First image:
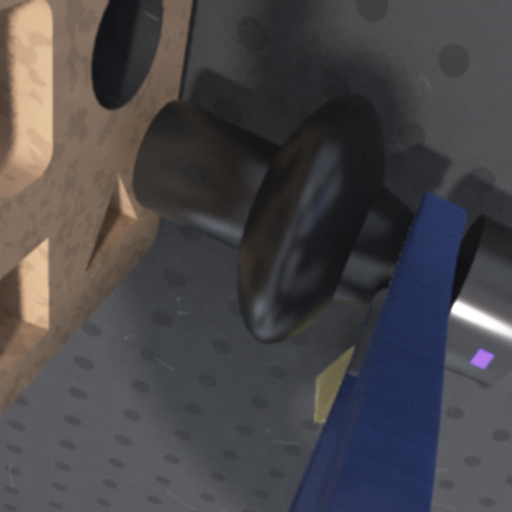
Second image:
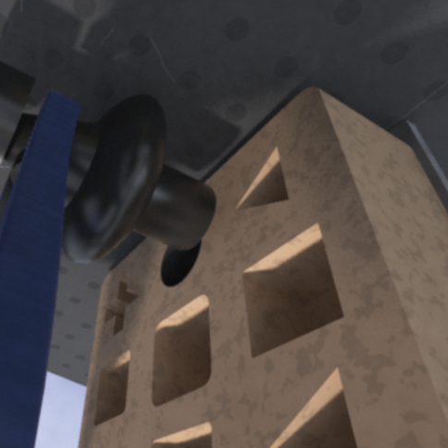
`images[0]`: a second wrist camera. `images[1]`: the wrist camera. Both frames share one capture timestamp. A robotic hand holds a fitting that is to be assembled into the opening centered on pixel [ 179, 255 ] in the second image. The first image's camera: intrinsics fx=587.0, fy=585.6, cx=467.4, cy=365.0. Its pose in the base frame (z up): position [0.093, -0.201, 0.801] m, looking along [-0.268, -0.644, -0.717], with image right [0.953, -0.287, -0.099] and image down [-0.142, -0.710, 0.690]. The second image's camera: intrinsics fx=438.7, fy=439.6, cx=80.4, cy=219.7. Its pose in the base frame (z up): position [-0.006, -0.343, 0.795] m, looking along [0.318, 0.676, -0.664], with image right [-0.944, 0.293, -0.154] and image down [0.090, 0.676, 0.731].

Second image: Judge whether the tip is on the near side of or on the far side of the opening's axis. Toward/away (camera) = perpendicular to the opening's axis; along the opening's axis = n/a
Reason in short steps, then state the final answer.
The second image: tip at (194, 218), opening at (179, 255)
The first image: tip at (161, 153), opening at (129, 43)
Let g be the gap along the axis, d the offset away from the second image's camera, and s the offset downward in the second image
s ≈ -14.1 mm
In the second image it looks 0.8 mm out along the axis: 0.89 g + 0.46 d + 0.02 s = 0.8
In the first image it looks 17.1 mm across the axis (down is positive): -0.95 d - 0.31 s = 17.1
Solving: g = 8.1 mm, d = -13.4 mm
Answer: near side

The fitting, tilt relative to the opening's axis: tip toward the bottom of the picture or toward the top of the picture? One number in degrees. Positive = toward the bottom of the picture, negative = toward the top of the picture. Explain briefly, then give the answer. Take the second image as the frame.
Tip at (194, 218)
50 mm back along its center line: (62, 158)
If it were straight, that would be at (64, 153)
The difference has a component of 4.7 px toward the bottom of the picture
At about 3.2 px/mm, that's 4.7 / 3.2 = 1.5 mm
Its rear end leans asin(1.5 / 50) = 2° that way, so its tip points toward the top of the picture
Answer: -2

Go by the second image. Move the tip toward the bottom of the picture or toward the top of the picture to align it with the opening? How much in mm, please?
down, 14.1 mm

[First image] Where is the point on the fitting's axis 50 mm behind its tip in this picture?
(382, 255)

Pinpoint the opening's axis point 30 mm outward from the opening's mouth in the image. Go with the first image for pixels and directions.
(285, 123)

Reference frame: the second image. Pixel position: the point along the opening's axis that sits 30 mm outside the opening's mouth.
(111, 223)

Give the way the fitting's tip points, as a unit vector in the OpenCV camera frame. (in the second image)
[0.90, 0.38, 0.23]

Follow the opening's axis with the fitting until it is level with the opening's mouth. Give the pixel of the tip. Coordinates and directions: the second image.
(213, 228)

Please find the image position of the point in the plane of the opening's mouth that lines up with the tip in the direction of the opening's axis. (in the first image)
(121, 134)

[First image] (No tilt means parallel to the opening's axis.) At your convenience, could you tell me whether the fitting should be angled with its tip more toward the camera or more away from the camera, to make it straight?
Toward

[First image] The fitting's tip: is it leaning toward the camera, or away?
away

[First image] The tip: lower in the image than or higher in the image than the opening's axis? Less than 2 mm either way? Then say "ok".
lower

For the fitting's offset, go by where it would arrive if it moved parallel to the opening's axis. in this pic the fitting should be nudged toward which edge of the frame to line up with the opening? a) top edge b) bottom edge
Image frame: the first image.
a
